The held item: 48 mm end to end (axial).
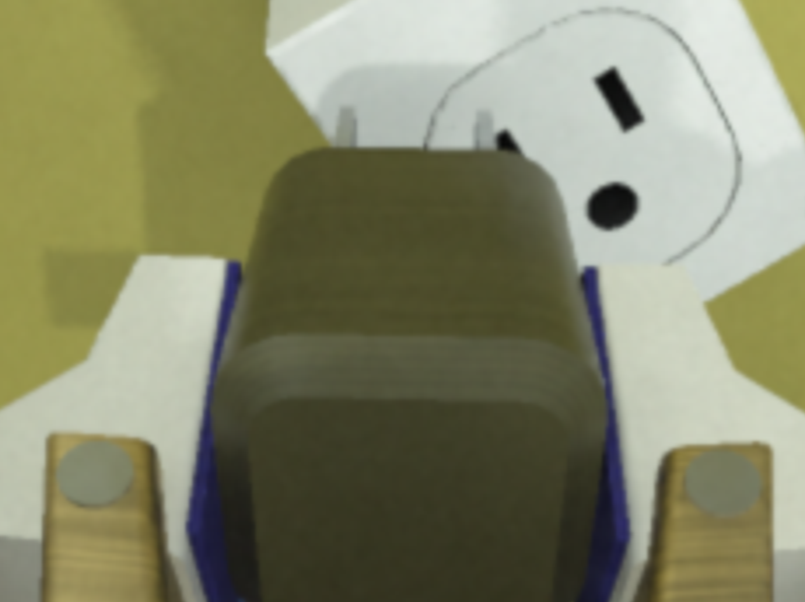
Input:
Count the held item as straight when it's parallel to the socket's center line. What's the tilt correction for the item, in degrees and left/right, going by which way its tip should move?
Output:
5° left

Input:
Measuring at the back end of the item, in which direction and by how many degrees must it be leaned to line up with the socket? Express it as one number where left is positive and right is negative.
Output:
-5°

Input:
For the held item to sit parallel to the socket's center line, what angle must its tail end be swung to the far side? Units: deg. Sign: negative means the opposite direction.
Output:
4

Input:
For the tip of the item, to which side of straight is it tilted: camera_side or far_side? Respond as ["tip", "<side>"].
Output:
["tip", "far_side"]

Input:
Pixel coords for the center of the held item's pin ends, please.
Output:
(414, 185)

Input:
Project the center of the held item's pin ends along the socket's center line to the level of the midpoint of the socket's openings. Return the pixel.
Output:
(408, 151)

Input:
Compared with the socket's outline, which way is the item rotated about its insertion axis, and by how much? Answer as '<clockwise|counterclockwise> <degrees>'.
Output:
clockwise 32

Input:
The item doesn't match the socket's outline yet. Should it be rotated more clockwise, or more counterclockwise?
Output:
It should be rotated more counterclockwise.

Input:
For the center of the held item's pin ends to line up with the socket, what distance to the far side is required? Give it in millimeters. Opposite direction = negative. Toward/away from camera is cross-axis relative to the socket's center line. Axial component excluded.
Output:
8.3

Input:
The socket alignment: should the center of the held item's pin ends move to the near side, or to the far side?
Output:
Far side

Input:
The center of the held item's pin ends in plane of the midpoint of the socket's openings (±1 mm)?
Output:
No

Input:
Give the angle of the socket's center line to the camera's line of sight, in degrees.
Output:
31°

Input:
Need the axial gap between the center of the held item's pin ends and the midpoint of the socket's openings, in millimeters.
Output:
7.2 mm

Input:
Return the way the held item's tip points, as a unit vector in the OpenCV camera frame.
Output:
[0.00, -0.32, 0.95]

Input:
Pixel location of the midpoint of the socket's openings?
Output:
(588, 167)
